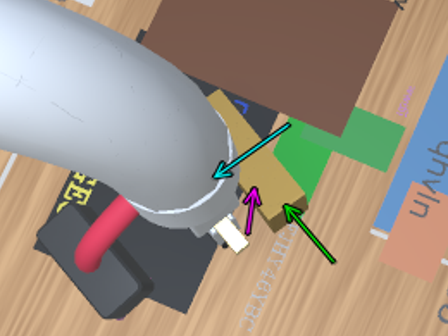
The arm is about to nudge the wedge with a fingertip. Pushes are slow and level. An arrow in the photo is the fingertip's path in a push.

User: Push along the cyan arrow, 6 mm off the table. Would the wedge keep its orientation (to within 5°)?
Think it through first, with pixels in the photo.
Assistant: The push goes from (288, 125) to (215, 176).
In the photo, it goes mostly left.
The center of mass is at (257, 173).
The push's line passes above the center of mass.
Pushing left, above the center of mass, turns it counterclockwise.
Answer: No.
